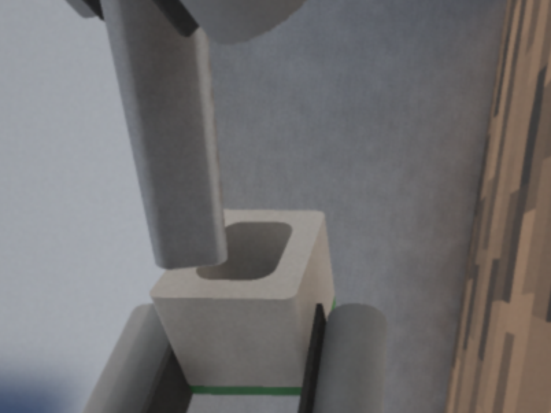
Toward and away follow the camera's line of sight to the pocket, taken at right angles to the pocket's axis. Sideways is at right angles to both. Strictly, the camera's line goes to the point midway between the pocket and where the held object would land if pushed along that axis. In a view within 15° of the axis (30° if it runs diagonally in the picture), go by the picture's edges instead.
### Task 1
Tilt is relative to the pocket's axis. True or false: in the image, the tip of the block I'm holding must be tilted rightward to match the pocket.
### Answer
True
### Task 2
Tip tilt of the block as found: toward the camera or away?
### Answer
As found, the tip is tilted 6° away from the camera.
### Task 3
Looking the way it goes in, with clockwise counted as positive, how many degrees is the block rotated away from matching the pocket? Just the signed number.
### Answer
-26
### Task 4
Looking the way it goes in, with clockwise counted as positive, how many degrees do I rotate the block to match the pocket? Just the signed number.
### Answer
+26
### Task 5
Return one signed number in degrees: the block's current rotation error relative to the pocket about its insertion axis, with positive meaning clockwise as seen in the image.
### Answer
-26
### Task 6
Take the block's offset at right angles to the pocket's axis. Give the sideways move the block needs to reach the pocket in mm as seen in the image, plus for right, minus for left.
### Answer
+10 mm
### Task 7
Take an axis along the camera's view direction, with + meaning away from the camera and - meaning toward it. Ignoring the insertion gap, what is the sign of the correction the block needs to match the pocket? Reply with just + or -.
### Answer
+
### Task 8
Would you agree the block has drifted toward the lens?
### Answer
Yes
